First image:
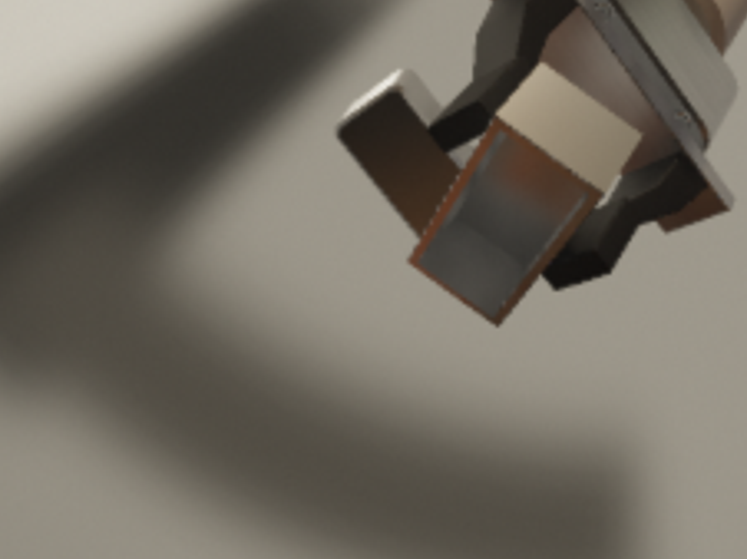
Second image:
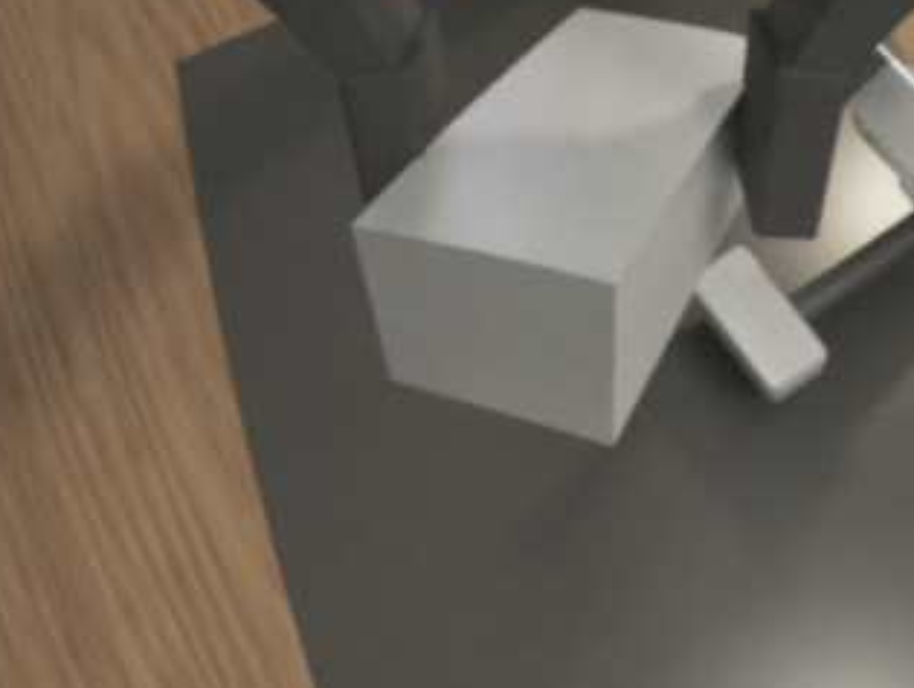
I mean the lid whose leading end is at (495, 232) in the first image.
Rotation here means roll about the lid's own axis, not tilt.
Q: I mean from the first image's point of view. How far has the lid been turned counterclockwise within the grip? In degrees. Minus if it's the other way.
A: 23
